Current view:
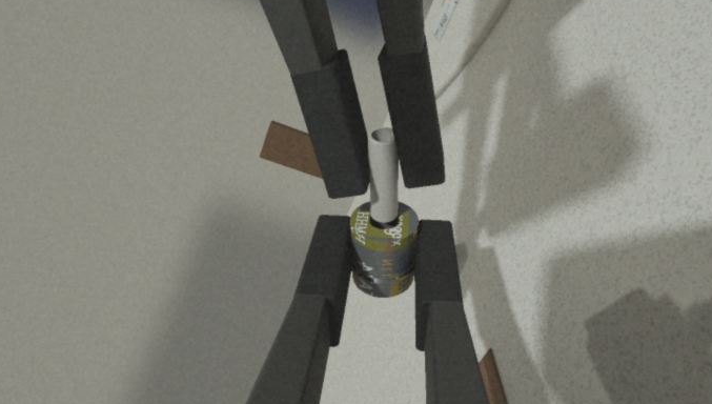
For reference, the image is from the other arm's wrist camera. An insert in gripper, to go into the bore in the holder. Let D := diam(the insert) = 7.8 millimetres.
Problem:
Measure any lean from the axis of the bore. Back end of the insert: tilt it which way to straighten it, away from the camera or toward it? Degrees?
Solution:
Away from the camera, 6°

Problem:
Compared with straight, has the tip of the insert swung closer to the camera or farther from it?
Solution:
farther

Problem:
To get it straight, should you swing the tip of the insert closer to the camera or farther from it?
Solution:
closer

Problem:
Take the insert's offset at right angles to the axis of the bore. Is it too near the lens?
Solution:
No
